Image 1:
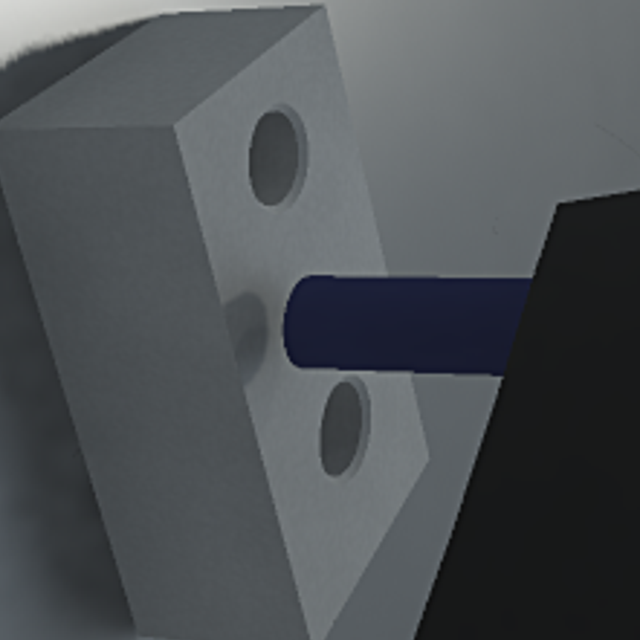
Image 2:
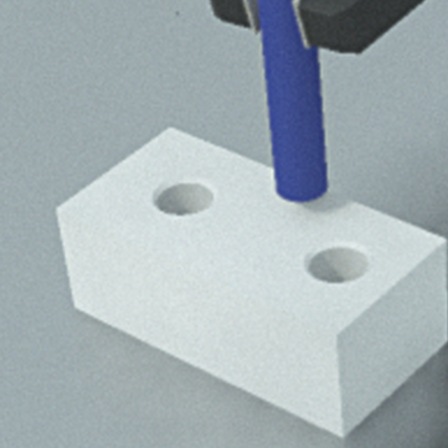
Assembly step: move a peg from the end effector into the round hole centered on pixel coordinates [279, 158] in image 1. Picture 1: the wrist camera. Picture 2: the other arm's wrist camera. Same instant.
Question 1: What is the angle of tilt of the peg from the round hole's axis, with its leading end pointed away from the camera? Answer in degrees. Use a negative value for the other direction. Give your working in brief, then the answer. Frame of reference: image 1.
Leading end at [307, 321]
20 mm back along its center line: [502, 326]
If it were straight, that would be at [502, 326]
The difference has a component of 0.0 px away from the camera
At about 4.43 px/mm, that's 0.0 / 4.43 = 0.0 mm
Its tail end leans asin(0.0 / 20) = 0° that way
So: 0
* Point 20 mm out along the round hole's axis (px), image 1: [465, 155]
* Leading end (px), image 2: [301, 187]
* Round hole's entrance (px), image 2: [338, 261]
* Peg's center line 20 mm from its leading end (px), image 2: [292, 77]
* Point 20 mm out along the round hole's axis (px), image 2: [331, 152]
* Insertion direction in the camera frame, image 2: [0.06, 0.73, 0.68]
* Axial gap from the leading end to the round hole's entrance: 4.2 mm
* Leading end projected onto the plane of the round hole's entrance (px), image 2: [303, 208]
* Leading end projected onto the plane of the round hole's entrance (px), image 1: [268, 320]
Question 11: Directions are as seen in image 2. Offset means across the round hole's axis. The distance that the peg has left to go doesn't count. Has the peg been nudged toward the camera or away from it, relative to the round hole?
Away from it
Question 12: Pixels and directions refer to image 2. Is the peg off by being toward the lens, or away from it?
Away from the lens, 14.4 mm.
